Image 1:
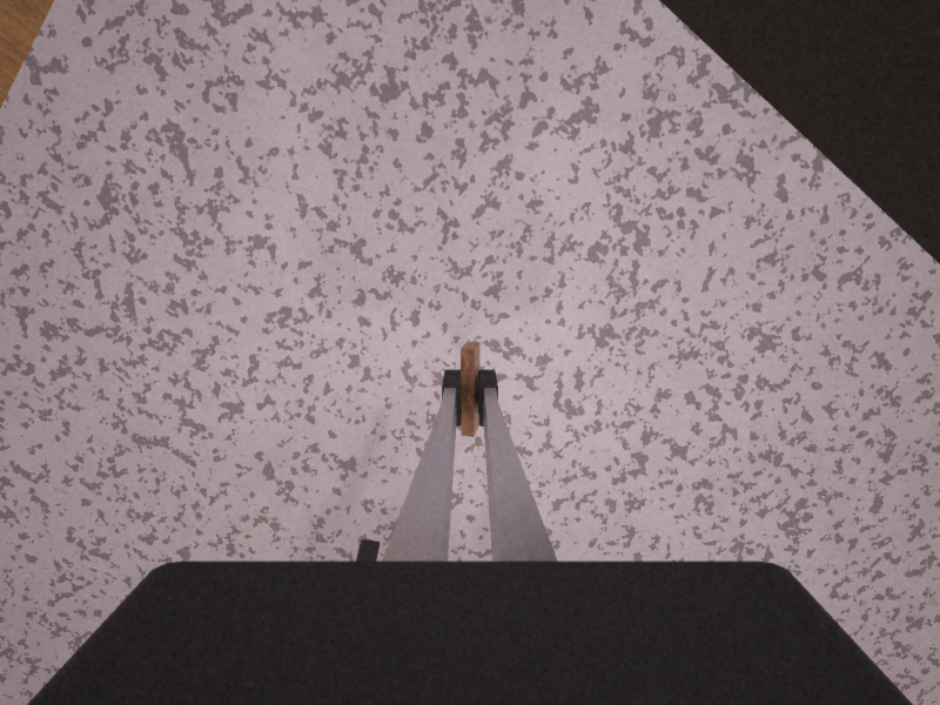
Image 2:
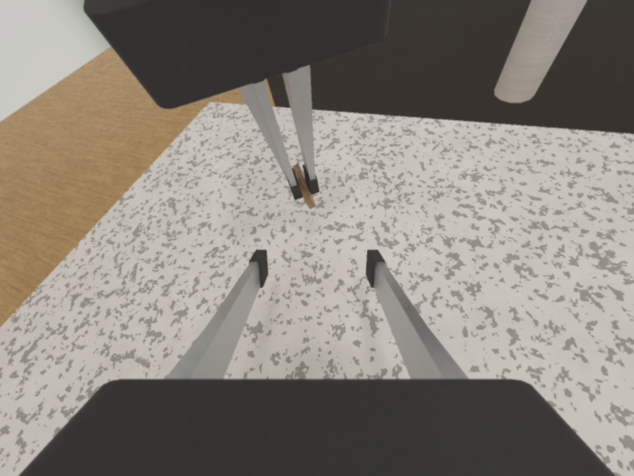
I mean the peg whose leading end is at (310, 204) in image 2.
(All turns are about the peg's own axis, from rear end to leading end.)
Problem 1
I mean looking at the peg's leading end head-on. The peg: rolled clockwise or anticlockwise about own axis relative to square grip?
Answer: Anticlockwise

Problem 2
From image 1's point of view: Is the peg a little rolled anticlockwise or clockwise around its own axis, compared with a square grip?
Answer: Clockwise

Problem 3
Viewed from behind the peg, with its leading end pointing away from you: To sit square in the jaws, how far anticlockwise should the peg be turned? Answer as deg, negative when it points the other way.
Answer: +12
